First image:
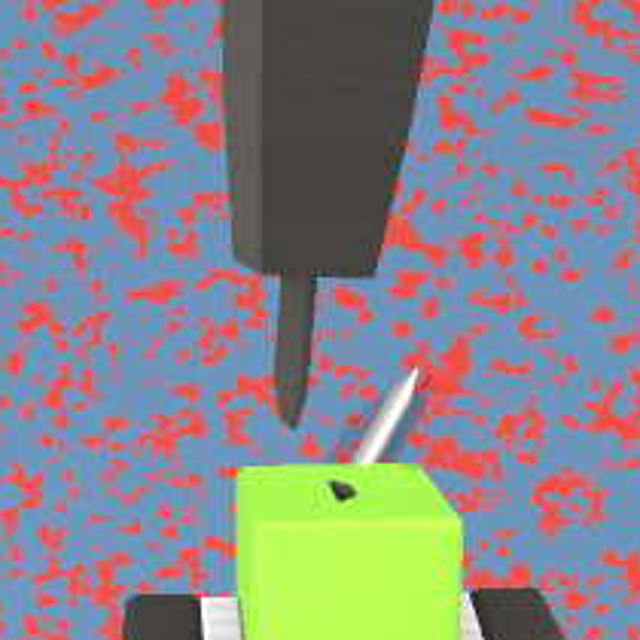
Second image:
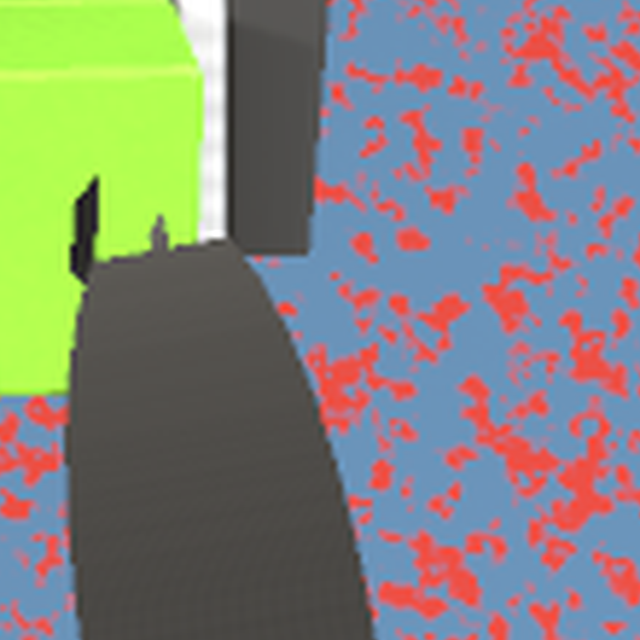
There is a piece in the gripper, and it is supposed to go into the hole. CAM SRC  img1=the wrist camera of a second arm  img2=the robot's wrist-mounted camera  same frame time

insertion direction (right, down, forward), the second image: [-0.09, -0.55, 0.83]
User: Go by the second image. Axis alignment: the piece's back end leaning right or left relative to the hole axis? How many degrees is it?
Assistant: 3 degrees left
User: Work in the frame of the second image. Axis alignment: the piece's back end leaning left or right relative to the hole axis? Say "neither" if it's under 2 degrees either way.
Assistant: left
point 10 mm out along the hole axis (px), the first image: (345, 312)
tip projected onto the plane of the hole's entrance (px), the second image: (149, 217)
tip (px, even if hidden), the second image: (160, 248)
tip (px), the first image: (289, 425)
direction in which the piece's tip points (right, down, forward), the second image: [-0.02, -0.53, 0.85]
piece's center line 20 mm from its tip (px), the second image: (187, 409)
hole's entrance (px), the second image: (84, 238)
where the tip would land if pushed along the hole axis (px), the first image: (289, 494)
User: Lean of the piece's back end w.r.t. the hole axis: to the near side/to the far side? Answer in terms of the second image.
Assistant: near side
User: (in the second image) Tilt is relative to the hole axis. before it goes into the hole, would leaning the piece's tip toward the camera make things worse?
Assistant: no
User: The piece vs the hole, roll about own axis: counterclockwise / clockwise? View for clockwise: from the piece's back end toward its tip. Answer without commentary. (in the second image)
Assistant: counterclockwise
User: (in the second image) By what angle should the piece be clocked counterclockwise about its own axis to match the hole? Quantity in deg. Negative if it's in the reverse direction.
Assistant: -11
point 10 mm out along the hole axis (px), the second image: (109, 318)
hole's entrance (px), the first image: (343, 490)
